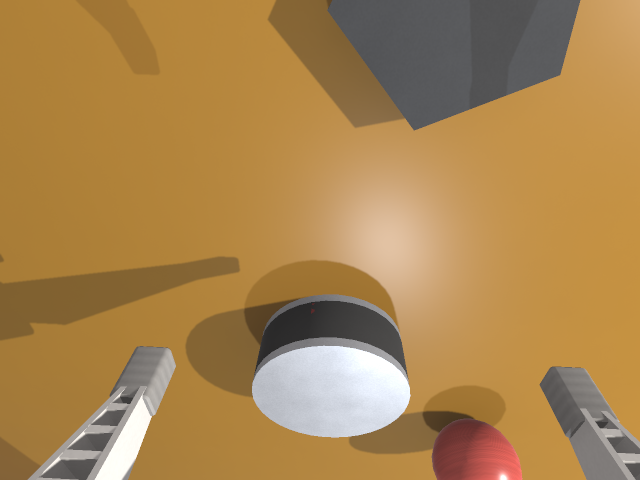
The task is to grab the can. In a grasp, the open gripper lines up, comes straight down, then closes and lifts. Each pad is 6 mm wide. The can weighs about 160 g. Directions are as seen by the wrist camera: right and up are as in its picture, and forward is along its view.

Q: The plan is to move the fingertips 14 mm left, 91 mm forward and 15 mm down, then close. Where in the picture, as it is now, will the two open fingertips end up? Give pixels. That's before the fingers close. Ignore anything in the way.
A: (217, 330) and (411, 340)

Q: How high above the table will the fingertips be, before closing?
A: 18 mm

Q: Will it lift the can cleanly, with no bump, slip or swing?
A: No.

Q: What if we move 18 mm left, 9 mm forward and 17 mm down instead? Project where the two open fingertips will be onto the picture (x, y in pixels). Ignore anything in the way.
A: (129, 404) and (467, 421)

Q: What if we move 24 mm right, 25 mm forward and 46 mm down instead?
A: (269, 462) and (566, 479)
